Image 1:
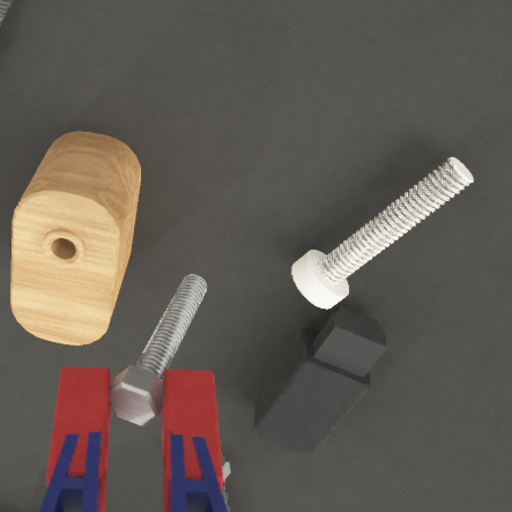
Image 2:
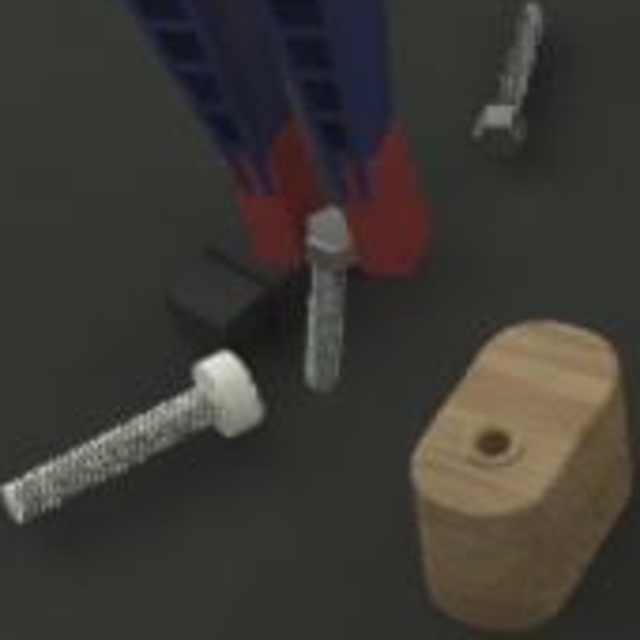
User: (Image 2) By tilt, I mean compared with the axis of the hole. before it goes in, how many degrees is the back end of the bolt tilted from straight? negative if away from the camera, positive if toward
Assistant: +6.0°
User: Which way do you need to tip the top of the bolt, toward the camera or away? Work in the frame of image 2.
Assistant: away
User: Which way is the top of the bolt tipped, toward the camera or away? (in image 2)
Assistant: toward
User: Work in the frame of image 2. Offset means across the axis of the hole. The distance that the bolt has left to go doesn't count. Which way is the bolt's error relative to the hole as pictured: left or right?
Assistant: Left
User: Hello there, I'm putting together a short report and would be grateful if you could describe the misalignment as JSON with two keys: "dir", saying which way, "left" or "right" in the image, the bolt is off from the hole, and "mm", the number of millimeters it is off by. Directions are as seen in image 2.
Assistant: {"dir": "left", "mm": 28.4}
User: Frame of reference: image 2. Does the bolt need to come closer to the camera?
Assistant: Yes.
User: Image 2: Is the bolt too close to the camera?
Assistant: No.
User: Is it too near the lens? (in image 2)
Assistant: No
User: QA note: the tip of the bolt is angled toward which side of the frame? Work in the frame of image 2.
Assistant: Left
